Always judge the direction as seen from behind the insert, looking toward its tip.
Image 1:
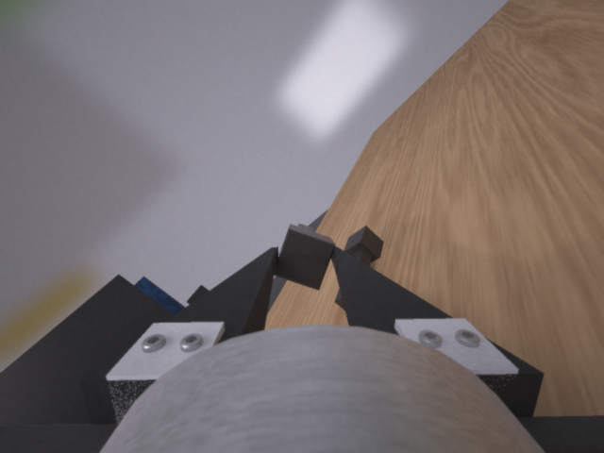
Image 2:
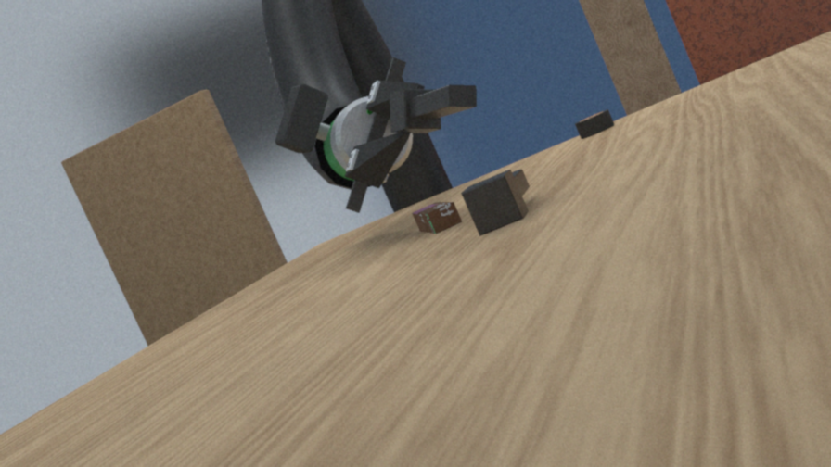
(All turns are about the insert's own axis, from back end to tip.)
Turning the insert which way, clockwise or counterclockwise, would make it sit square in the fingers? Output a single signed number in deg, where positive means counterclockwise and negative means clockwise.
20
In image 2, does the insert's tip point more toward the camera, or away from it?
toward
